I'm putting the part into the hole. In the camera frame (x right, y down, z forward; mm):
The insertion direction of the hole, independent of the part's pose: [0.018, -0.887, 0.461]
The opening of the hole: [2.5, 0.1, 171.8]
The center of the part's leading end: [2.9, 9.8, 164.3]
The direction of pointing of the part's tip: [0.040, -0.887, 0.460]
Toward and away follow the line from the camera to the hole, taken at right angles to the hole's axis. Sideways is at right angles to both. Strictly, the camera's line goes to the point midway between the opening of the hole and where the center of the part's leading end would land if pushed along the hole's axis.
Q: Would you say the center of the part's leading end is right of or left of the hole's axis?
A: Right
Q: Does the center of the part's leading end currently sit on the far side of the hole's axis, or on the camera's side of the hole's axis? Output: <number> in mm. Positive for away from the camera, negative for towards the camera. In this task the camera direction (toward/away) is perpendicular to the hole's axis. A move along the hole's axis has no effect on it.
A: -2.2
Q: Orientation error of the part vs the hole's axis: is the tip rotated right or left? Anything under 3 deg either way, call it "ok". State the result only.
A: ok
